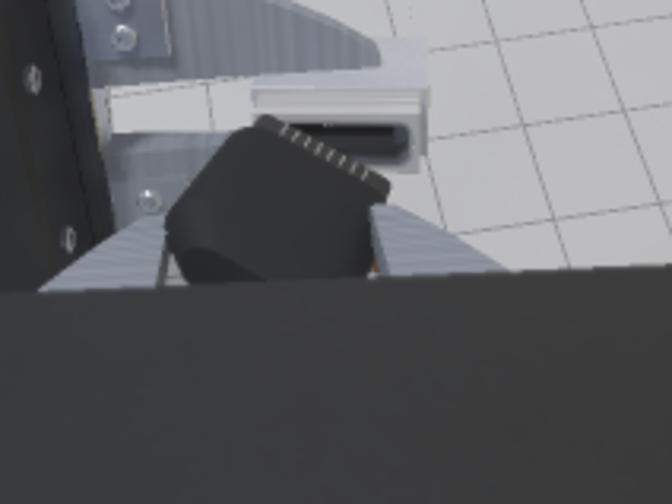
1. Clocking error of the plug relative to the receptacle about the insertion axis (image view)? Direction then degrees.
CW 26.6 deg
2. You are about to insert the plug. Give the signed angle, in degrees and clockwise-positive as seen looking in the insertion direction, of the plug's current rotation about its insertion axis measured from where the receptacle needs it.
+26.6°
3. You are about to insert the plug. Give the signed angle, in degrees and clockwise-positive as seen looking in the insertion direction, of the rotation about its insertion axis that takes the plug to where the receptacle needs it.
-26.6°
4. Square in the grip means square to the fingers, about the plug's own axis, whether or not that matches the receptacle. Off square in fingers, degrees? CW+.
+24.4°
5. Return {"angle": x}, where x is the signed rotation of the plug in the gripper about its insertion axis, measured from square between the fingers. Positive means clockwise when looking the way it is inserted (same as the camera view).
{"angle": 24.4}
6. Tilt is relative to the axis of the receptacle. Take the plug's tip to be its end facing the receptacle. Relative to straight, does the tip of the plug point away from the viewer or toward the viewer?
toward
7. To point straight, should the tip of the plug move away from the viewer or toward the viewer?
away
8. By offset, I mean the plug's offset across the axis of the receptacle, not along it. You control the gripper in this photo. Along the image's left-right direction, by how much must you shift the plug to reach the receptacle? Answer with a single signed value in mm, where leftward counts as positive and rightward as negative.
-2.2 mm
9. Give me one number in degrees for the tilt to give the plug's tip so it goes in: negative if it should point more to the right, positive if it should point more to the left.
+10.4°
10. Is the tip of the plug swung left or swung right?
It's swung right.
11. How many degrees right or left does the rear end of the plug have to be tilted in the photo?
10.4° right.
